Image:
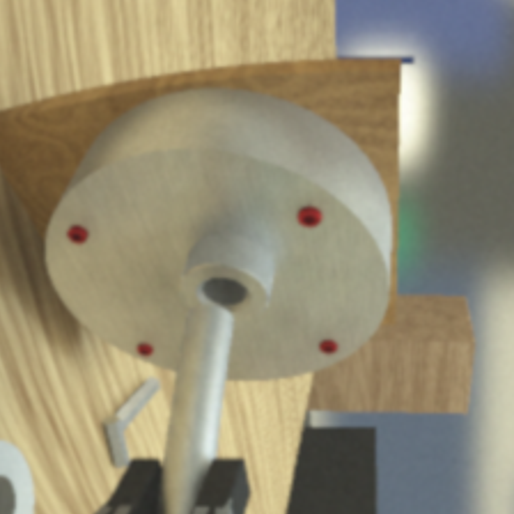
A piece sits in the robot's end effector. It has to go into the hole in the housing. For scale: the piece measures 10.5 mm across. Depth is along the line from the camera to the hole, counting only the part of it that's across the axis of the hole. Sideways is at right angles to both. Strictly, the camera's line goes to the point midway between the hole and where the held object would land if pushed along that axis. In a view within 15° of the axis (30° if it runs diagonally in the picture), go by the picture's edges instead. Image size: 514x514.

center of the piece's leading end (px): (210, 318)
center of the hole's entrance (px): (223, 295)
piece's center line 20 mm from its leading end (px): (197, 400)
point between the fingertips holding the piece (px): (190, 475)
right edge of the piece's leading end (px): (233, 322)
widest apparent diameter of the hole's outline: 46 px
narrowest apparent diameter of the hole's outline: 28 px
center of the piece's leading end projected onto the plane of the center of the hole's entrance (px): (217, 287)
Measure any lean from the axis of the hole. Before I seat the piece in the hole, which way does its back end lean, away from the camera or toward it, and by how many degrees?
Away from the camera, by 2 degrees.
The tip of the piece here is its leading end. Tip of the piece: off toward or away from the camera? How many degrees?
Toward, 2°
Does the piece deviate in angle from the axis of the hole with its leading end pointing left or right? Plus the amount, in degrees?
3 degrees left
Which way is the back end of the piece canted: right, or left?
It's canted right.
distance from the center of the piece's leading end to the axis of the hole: 3.0 mm
